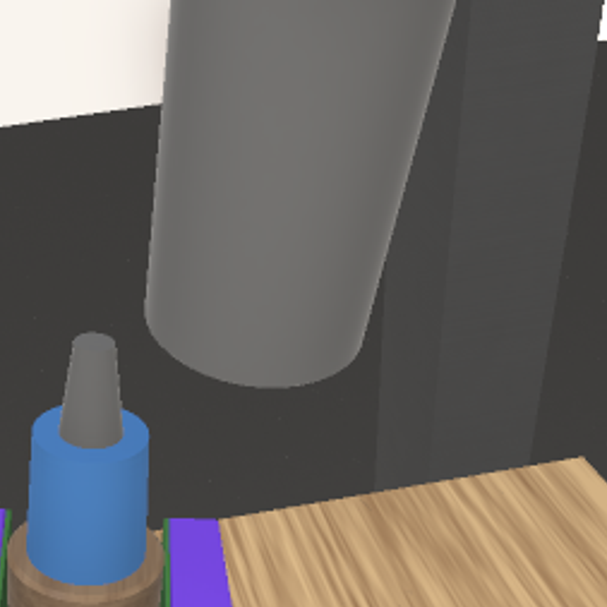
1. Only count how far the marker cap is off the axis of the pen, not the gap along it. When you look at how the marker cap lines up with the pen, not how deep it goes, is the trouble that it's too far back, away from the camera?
No

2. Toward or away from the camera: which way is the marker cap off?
Toward the camera

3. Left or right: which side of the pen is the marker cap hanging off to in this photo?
right

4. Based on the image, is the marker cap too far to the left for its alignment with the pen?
No

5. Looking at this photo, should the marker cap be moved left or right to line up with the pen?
It should be moved left.

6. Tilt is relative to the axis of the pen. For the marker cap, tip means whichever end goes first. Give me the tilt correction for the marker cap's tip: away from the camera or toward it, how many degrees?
Toward the camera, 9°

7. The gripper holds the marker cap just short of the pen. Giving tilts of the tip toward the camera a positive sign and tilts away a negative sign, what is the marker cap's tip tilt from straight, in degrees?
-9°
